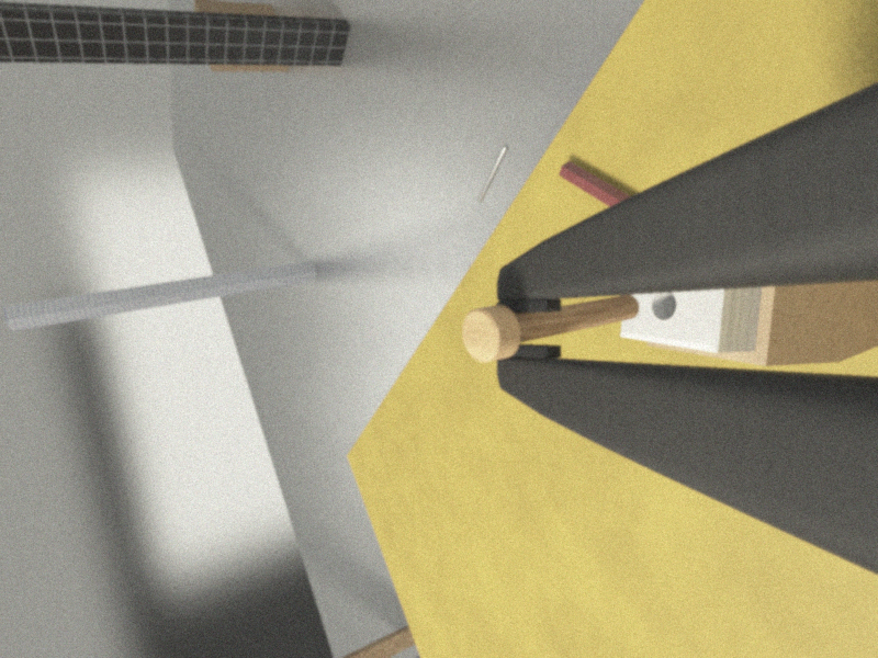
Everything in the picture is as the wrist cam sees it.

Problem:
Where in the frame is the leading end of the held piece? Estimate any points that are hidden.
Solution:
(629, 306)
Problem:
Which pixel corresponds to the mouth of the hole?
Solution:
(663, 305)
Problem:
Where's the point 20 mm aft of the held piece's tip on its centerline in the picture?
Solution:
(574, 317)
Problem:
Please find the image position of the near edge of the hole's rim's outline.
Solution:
(676, 305)
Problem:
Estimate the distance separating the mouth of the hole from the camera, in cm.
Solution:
15.1 cm
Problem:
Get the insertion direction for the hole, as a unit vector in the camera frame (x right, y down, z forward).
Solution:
[0.87, 0.00, 0.50]
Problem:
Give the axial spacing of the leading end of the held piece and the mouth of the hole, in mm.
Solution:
7.3 mm
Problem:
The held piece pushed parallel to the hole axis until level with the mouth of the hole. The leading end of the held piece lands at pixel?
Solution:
(651, 307)
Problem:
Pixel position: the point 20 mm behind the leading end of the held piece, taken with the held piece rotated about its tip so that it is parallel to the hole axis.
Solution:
(565, 305)
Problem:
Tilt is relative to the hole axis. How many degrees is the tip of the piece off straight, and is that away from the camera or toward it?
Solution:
7°, away from the camera
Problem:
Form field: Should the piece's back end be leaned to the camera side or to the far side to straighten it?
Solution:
The back end should be leaned 7° to the far side.
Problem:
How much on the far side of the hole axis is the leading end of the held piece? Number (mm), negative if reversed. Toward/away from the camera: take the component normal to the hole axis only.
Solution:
3.6
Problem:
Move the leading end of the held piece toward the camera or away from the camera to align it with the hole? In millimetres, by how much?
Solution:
Toward, 3.6 mm
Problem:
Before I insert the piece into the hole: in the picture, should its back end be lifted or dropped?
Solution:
Lifted
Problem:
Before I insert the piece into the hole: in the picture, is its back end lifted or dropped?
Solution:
Dropped
